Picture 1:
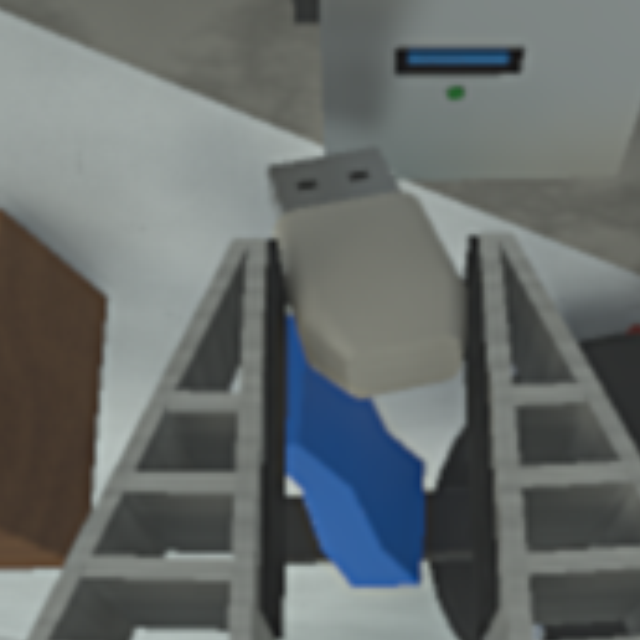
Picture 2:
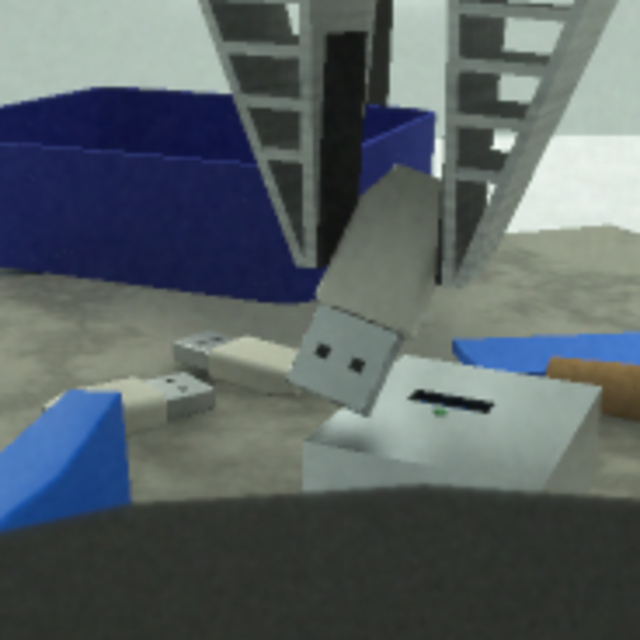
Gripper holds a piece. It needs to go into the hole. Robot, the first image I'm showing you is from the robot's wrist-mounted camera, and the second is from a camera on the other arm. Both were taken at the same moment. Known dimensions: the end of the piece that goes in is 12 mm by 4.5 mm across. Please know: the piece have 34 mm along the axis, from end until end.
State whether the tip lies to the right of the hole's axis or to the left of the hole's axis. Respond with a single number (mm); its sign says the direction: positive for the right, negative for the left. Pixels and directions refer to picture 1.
-13.8

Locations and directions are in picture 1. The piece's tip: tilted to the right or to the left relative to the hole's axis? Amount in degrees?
Left, 13°

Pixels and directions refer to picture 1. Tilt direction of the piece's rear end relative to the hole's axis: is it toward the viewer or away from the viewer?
Toward

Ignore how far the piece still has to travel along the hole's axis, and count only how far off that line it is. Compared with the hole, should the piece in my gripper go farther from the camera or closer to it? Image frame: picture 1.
It should go closer to the camera.
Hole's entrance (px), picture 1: (459, 61)
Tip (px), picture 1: (324, 173)
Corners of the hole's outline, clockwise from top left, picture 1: (395, 46), (526, 45), (520, 75), (393, 76)
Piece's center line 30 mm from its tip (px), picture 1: (392, 337)
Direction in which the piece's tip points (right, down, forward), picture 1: [-0.20, -0.37, 0.91]
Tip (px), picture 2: (326, 399)
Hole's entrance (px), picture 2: (451, 401)
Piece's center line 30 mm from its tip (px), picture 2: (415, 206)
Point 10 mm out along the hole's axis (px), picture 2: (455, 336)
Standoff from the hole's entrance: 3.3 mm
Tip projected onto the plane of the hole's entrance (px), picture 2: (325, 421)
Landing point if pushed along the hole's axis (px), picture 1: (324, 146)

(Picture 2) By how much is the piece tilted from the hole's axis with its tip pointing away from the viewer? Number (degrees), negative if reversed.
-27

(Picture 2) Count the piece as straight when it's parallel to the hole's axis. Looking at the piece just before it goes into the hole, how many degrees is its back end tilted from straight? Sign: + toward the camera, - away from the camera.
-27°

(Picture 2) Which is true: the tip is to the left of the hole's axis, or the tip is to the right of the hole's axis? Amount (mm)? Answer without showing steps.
Left, 17.6 mm

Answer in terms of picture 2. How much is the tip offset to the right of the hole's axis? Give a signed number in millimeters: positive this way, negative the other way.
-17.6
